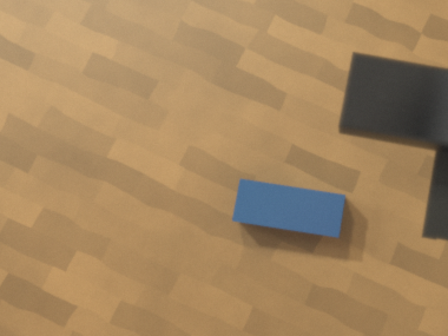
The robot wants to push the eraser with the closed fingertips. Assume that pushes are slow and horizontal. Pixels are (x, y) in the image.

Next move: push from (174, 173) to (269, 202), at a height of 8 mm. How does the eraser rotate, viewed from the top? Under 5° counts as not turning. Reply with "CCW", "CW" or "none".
none
